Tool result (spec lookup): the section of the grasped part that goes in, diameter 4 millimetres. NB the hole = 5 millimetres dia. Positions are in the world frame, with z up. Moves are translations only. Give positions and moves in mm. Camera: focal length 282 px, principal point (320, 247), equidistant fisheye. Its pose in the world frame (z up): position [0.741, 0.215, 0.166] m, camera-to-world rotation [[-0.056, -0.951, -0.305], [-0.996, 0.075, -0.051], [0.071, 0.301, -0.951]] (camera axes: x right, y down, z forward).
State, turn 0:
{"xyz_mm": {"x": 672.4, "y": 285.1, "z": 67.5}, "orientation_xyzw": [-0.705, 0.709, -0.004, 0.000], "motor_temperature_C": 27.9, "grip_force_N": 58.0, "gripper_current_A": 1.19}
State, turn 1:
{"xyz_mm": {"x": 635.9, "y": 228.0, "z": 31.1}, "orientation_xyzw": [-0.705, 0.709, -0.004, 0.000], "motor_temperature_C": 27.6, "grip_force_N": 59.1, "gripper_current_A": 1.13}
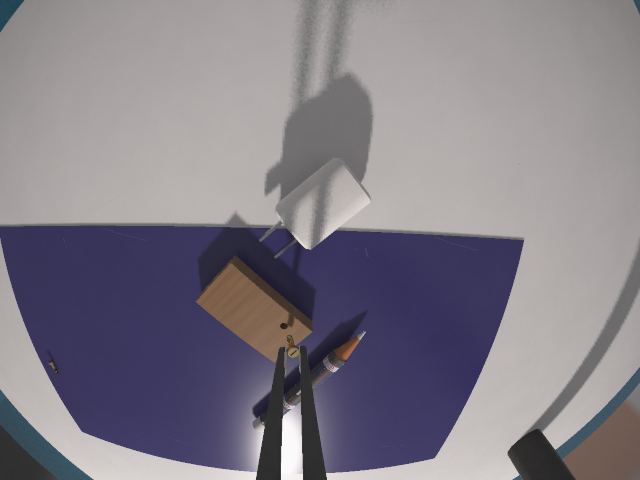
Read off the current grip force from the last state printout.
59.1 N
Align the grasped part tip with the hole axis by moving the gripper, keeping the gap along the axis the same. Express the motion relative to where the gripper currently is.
{"x": 6.4, "y": 2.9, "z": 0.0}
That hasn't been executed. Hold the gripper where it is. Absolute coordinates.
{"x": 635.9, "y": 228.0, "z": 31.1}
